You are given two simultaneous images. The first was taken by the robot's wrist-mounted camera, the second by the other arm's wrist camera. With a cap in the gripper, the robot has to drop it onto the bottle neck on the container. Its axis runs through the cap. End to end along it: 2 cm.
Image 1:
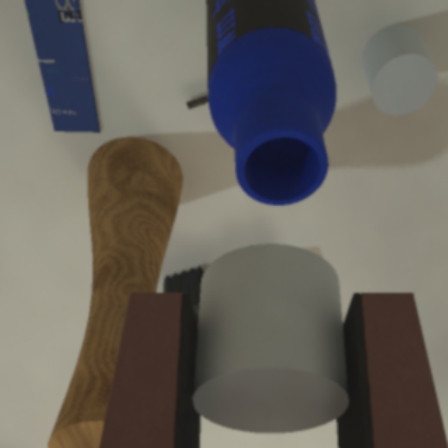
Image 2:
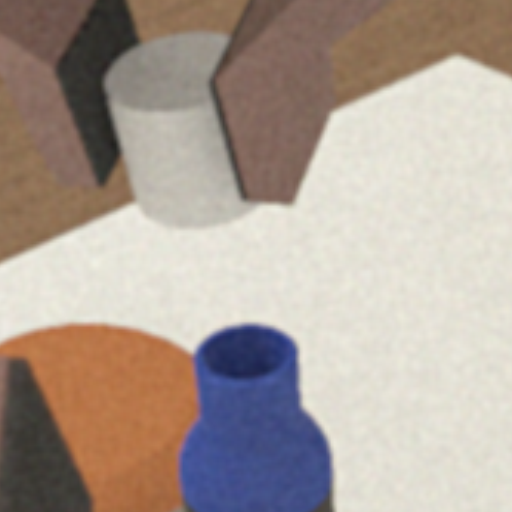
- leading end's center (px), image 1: x=270, y=287
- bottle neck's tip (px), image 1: x=282, y=170
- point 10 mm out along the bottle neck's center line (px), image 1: x=287, y=206
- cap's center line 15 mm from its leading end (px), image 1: x=270, y=373
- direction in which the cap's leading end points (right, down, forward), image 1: [0.01, -0.85, 0.53]
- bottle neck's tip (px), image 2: x=246, y=352
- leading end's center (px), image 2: x=206, y=188
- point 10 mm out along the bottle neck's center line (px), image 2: x=241, y=302
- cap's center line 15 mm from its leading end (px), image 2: x=186, y=100
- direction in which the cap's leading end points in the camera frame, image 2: [0.12, 0.70, 0.70]
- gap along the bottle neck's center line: 0.0293 m
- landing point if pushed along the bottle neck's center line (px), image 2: x=222, y=345
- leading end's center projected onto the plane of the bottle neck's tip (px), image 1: x=258, y=168
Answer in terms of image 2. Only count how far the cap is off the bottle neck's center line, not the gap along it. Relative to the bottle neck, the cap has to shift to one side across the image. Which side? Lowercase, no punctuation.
right
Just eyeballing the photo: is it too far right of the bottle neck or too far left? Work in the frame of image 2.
It's too far left.
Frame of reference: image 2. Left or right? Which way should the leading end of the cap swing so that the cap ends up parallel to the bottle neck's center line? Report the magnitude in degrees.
left, 6°
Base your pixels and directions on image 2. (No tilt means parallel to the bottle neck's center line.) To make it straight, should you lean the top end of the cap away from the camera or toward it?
away
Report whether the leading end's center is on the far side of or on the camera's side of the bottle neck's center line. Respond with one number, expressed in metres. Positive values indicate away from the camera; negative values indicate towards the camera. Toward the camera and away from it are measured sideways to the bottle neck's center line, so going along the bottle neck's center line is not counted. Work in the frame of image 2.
0.0025
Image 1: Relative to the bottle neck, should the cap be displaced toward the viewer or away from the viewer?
Away from the viewer
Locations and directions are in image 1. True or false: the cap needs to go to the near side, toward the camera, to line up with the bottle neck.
False
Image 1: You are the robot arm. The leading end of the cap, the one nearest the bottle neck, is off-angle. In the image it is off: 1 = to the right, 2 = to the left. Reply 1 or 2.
1
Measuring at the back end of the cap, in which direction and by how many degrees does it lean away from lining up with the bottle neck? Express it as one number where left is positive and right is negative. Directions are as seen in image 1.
+5°
